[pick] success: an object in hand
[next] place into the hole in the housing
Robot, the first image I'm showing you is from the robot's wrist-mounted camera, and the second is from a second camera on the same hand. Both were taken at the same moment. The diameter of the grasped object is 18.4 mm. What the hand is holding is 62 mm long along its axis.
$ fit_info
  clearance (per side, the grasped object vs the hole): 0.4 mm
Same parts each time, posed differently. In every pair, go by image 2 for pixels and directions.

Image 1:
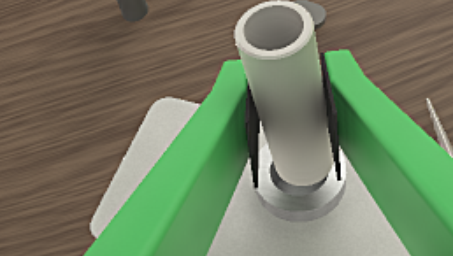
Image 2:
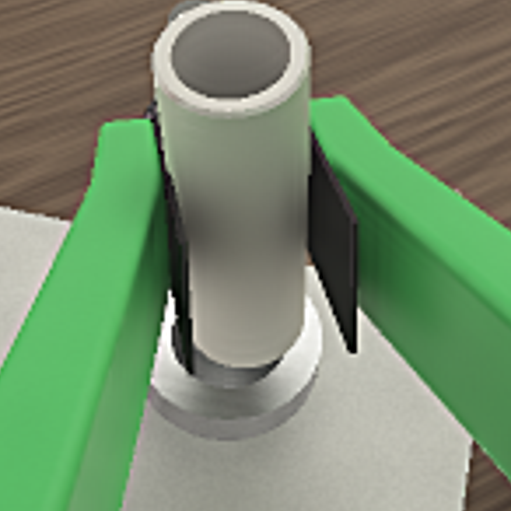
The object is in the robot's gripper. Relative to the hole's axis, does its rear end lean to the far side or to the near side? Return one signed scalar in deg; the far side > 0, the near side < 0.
-0.7

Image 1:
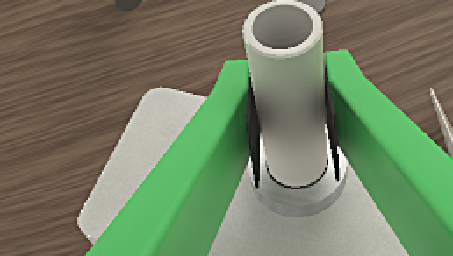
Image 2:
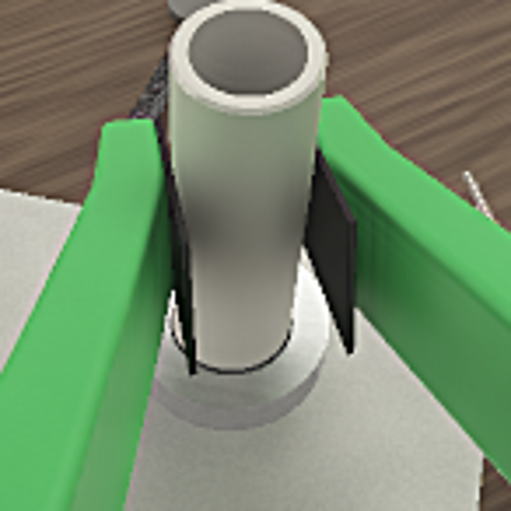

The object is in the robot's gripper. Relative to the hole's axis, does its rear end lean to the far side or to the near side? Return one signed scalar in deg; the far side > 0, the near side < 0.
0.1

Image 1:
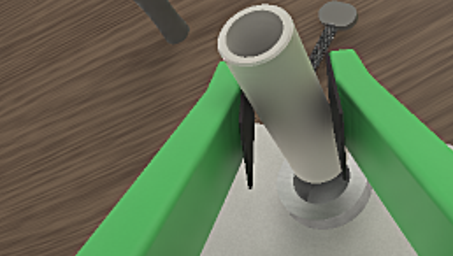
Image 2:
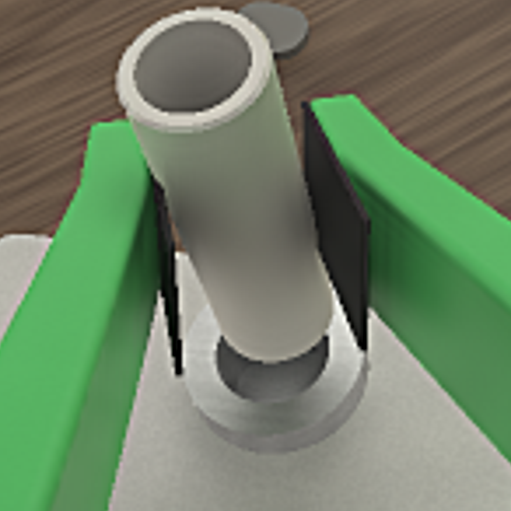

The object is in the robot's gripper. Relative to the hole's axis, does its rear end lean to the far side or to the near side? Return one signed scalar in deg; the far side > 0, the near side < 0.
-0.7

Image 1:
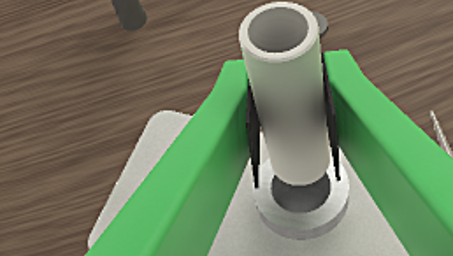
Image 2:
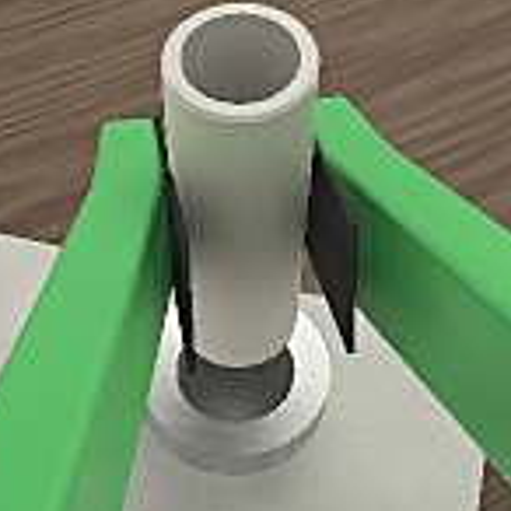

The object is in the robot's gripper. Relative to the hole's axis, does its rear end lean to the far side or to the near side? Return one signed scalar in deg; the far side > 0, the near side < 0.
-1.3
